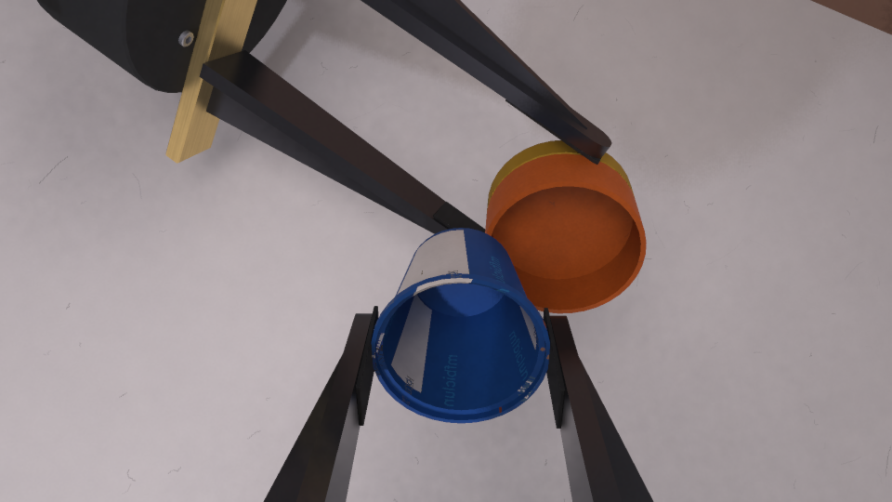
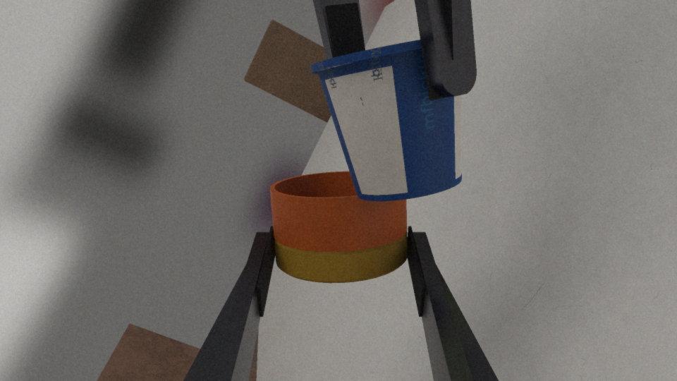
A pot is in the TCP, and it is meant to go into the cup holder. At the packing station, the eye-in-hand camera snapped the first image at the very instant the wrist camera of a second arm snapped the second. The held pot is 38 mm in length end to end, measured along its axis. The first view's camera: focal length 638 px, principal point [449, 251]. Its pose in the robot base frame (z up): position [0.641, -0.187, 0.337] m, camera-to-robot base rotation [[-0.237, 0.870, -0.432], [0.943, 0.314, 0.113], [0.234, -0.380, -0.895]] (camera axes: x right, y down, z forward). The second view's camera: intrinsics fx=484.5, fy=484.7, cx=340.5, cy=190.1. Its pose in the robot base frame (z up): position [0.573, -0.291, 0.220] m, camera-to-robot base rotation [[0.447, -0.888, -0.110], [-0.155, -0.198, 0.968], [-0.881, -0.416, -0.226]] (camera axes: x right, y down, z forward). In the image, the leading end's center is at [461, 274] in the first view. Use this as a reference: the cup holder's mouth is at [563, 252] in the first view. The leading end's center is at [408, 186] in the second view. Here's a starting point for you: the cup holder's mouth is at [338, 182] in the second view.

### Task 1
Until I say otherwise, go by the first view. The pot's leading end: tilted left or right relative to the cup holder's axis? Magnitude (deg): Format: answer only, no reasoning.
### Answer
Left, 4 degrees

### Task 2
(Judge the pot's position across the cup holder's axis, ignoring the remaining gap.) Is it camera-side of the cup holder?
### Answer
No.

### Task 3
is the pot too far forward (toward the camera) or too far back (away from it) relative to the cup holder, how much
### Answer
too far back, 7 mm

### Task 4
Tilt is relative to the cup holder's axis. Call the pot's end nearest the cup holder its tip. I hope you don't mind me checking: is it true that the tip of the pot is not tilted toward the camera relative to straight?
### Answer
Yes

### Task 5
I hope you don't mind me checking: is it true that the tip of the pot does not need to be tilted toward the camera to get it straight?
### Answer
No
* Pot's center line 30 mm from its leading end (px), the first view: [460, 336]
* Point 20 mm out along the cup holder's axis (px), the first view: [568, 297]
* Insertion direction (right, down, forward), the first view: [0.09, -0.57, 0.82]
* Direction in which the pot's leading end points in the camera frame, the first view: [0.02, -0.47, 0.88]
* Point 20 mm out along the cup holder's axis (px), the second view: [334, 121]
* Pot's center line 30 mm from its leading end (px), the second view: [391, 79]
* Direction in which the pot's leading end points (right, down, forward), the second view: [0.18, 0.96, 0.20]
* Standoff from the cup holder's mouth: 2 mm
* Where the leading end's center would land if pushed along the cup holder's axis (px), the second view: [408, 193]
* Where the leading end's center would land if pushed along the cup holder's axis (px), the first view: [461, 270]
